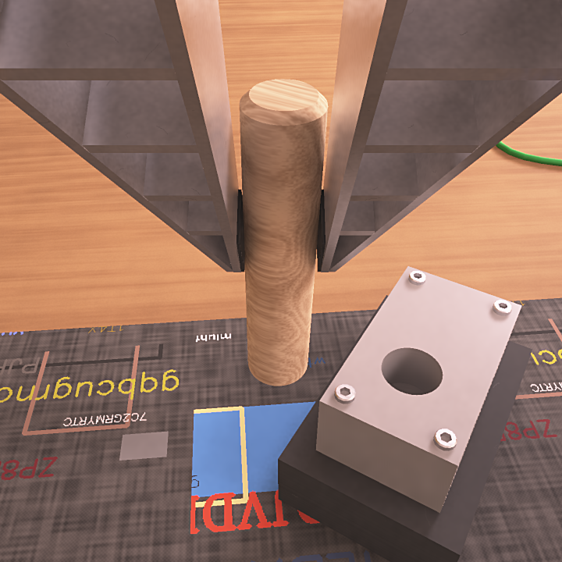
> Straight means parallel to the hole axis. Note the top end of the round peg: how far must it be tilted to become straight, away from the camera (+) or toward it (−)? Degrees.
2°
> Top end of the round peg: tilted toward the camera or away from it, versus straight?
Toward
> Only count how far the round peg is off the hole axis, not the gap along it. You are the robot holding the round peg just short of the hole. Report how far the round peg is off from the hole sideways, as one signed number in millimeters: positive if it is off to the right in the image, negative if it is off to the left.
-40.7 mm
